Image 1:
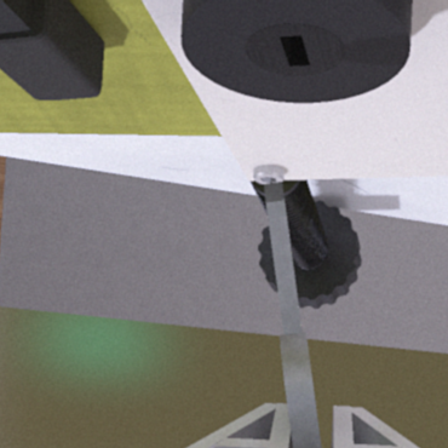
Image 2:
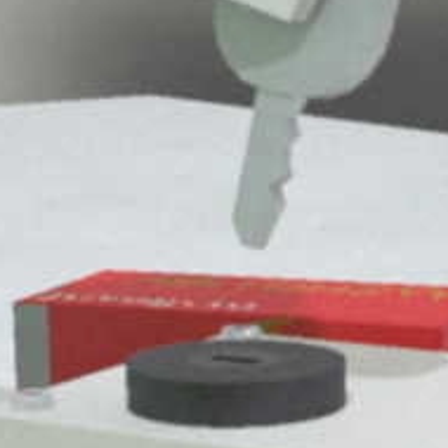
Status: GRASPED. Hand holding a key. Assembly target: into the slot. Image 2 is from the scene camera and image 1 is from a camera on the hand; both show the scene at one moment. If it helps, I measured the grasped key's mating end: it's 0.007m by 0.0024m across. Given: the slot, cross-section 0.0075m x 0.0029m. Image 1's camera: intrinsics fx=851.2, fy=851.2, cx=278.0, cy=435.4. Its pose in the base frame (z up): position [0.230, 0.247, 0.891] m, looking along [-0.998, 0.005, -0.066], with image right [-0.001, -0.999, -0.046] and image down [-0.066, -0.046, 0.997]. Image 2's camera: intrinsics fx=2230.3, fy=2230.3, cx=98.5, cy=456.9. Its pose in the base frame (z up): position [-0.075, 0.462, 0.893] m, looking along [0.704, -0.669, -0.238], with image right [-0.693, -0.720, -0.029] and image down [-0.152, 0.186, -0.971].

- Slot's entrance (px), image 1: [295, 51]
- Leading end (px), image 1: [273, 184]
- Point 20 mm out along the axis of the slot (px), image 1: [288, 202]
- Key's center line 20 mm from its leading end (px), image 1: [293, 332]
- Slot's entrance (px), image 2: [235, 360]
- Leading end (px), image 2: [252, 248]
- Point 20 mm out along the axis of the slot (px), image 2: [233, 210]
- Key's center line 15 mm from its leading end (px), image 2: [276, 133]
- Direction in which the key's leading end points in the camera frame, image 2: [-0.19, 0.96, 0.20]
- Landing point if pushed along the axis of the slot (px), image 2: [254, 367]
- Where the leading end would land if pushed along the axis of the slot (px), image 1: [278, 70]
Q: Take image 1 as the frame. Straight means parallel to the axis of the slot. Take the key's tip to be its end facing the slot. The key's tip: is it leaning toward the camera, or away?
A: toward
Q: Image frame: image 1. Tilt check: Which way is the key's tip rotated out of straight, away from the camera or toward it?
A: The tip is rotated 7.3° toward the camera.
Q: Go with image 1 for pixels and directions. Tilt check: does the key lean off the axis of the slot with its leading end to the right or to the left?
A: Left
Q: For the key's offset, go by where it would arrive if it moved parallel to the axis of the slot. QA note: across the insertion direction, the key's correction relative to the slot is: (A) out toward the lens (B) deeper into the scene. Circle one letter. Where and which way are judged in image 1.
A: A
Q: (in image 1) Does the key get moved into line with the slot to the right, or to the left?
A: right
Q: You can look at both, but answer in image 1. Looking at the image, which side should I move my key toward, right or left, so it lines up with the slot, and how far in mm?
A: Right, 2 mm
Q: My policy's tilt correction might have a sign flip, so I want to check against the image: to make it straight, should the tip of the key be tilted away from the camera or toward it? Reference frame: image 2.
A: The tip should be tilted away from the camera.
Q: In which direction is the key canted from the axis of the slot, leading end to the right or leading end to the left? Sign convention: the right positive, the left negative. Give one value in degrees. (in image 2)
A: -12.5
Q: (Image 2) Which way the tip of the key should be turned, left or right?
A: It should be turned to the right.
